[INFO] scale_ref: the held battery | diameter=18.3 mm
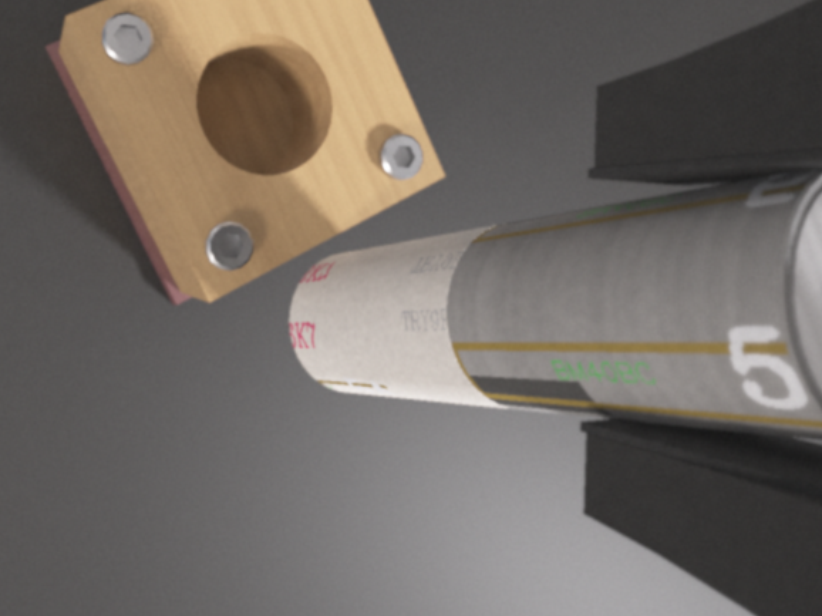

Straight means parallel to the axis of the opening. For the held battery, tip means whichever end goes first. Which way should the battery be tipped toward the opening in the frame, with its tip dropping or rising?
rising
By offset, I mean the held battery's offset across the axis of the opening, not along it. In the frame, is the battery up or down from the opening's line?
It's down from the line in the frame.
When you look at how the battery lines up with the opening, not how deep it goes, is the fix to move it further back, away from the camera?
No
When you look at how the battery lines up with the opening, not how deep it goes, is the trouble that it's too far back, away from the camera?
Yes
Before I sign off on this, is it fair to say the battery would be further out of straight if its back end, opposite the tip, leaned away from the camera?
Yes
